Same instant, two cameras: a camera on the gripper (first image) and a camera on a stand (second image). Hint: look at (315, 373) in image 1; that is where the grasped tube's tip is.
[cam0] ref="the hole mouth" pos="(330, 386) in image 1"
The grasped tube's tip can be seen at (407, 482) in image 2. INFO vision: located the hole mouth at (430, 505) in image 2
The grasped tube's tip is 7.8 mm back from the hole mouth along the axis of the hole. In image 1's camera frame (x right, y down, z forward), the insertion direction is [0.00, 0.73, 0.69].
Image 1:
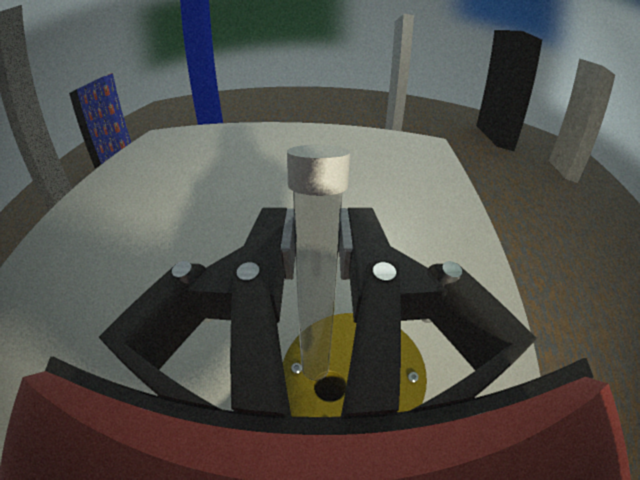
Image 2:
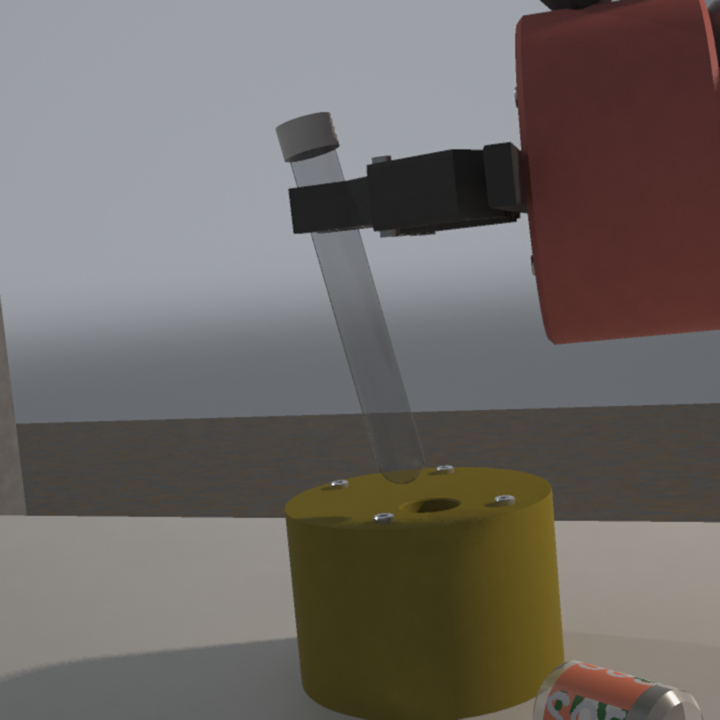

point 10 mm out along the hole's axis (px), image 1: (330, 380)
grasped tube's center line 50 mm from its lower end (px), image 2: (353, 296)
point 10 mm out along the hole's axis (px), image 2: (426, 467)
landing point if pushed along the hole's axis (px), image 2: (409, 512)
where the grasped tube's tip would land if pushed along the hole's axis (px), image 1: (315, 378)
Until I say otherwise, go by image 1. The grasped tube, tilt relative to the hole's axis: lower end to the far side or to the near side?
near side
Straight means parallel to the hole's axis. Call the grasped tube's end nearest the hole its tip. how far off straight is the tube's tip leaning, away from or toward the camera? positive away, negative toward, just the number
-12°
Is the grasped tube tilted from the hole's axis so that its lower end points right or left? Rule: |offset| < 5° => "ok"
ok
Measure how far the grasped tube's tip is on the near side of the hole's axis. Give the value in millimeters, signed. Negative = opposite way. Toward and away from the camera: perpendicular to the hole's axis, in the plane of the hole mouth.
-4.0
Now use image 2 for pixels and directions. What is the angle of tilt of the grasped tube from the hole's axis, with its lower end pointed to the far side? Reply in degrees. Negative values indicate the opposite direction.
-3
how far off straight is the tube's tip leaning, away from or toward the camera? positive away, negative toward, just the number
-3°
